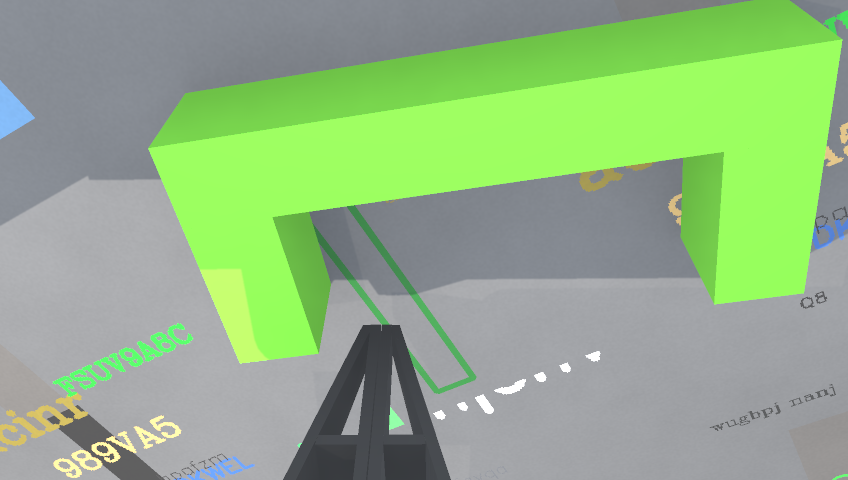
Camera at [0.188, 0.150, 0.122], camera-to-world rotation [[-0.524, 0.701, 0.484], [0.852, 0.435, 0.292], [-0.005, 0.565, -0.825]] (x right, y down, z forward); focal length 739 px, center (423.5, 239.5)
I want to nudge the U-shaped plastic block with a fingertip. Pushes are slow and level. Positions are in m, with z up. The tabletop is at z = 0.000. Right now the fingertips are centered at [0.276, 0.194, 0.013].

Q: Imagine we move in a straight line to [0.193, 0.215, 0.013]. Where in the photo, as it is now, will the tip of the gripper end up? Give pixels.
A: [773, 43]

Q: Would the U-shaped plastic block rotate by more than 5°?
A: Yes.

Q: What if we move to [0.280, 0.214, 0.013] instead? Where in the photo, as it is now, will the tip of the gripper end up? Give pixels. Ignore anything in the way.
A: [453, 388]
